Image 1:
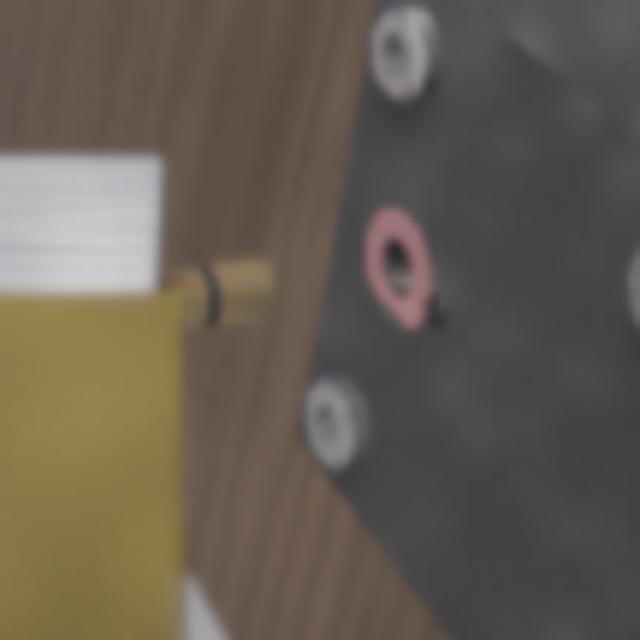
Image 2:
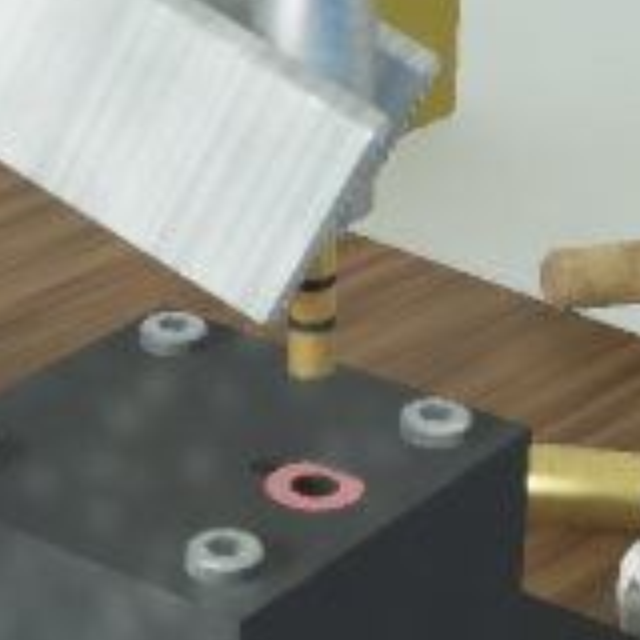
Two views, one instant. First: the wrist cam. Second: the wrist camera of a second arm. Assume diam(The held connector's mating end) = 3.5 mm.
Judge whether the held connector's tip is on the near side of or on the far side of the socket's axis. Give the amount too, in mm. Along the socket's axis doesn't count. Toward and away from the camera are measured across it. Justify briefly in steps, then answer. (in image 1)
Image 1: tip at [269, 287], socket at [397, 268]
Image 2: tip at [310, 373], socket at [314, 486]
Let g be the gap along the axis, d the offset away from image 1's camera, and s the offset downward in image 1
s ≈ 0.0 mm
In image 1 it looks 8.0 mm out along the axis: 0.86 g + 0.51 d = 8.0
In image 2 it looks -0.5 mm across the axis (right is positive): 1.0 d - 0.03 s = -0.5
Solving: g = 9.6 mm, d = -0.5 mm
=> 0.5 mm to the near side
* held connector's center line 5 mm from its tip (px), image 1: [197, 296]
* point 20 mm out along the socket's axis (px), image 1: [112, 310]
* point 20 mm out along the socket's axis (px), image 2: [321, 247]
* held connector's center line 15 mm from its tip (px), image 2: [312, 191]
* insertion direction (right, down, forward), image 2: [0.02, 0.90, 0.43]
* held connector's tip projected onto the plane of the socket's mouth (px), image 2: [307, 485]
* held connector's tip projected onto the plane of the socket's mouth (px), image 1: [402, 267]
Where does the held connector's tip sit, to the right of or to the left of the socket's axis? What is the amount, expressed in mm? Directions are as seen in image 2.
0.5 mm left
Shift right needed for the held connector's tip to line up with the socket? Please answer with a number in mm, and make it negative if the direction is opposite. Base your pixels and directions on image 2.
0.5
